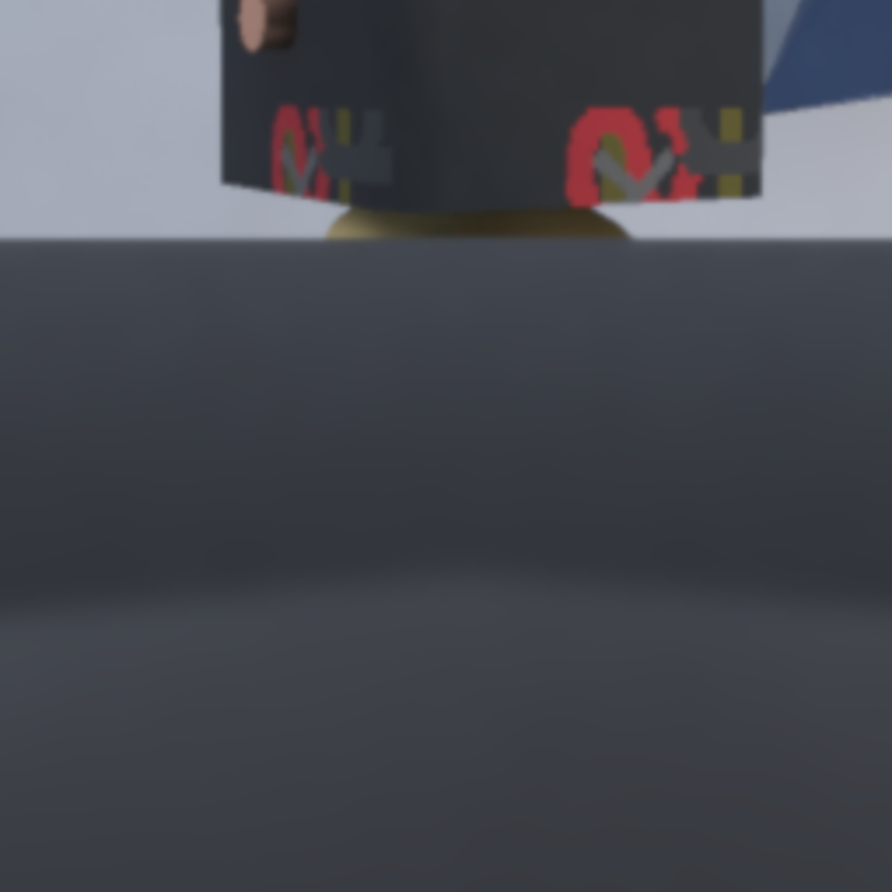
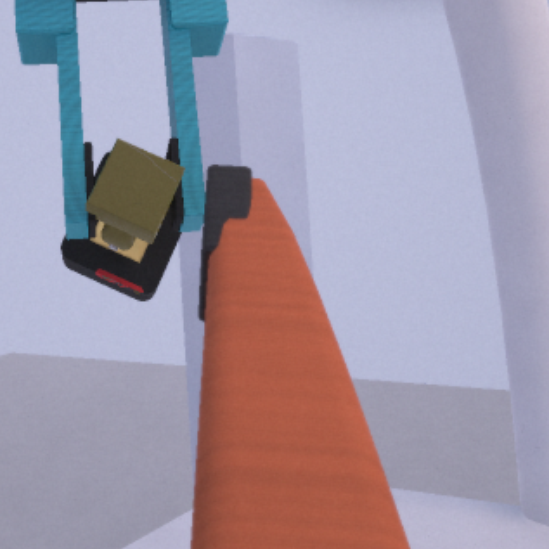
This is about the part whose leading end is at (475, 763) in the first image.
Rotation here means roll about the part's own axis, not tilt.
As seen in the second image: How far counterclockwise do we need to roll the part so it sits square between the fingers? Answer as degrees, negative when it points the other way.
28
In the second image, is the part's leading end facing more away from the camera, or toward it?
Toward
